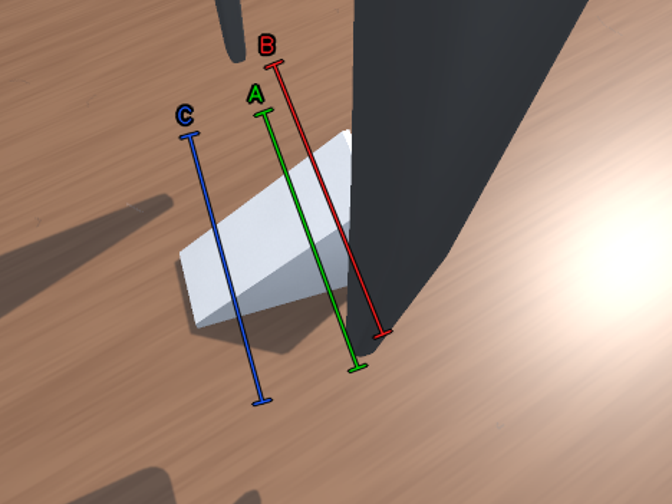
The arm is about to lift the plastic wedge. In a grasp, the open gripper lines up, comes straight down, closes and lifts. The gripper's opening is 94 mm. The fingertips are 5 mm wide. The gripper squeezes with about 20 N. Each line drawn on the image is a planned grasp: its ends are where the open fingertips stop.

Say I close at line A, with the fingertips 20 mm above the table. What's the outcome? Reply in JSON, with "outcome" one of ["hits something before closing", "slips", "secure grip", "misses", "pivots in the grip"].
{"outcome": "secure grip"}
